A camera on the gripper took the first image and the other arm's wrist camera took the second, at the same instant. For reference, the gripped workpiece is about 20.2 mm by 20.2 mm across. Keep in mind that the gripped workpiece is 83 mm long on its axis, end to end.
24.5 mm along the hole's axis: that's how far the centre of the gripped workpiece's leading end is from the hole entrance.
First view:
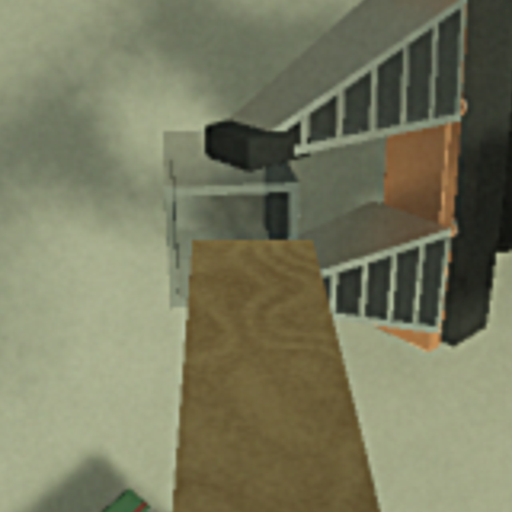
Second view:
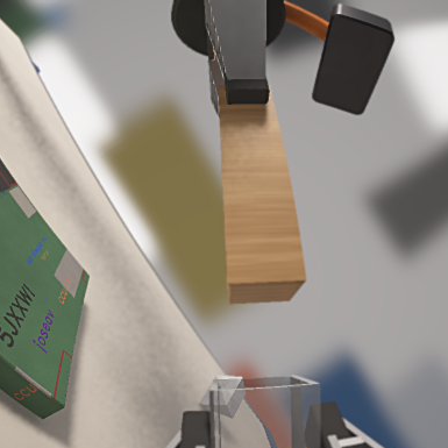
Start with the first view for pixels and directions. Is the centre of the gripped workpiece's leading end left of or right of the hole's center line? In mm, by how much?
1.3 mm right

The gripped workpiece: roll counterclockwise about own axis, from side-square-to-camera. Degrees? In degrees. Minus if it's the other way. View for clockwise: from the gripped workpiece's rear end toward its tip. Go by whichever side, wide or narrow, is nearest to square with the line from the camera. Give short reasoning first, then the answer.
Across its tip, its midline runs from (197, 291) to (305, 291)
Square to the camera, that would run from (197, 295) to (305, 286)
So it's rolled about 5° clockwise
=> -5

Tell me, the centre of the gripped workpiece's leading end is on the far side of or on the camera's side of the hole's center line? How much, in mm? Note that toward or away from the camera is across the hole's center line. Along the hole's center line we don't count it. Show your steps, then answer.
The first view: tip at (251, 291), hole at (233, 247)
The second view: tip at (263, 294), hole at (259, 382)
Let g be the gap along the axis, d the offset away from the first view's camera, and s the offset to the right in the first view
s ≈ 1.3 mm
In the first view it looks 8.3 mm out along the axis: 0.41 g + 0.91 d - 0.01 s = 8.3
In the second view it looks 24.2 mm out along the axis: 0.99 g - 0.04 d - 0.11 s = 24.2
Solving: g = 24.5 mm, d = -1.9 mm
=> 1.9 mm to the camera's side

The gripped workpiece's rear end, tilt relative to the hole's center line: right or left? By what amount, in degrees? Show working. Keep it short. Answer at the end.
Tip at (251, 291)
50 mm back along its center line: (265, 478)
If it were straight, that would be at (297, 475)
The difference has a component of 31.9 px left
At about 8.32 px/mm, that's 31.9 / 8.32 = 3.8 mm
Its rear end leans asin(3.8 / 50) = 4° that way, so its tip points right
=> 4 degrees left

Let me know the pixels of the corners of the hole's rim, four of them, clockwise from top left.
(175, 196), (289, 191), (287, 294), (178, 299)

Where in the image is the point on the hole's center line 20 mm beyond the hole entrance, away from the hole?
(243, 291)

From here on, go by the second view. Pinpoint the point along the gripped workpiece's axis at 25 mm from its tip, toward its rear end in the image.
(256, 217)

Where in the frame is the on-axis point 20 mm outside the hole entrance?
(256, 311)

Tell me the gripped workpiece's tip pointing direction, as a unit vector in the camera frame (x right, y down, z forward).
[0.04, 0.95, -0.31]

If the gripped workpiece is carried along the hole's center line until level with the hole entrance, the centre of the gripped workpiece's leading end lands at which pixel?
(267, 382)

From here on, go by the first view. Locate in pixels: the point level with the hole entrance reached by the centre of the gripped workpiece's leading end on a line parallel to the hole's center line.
(237, 237)
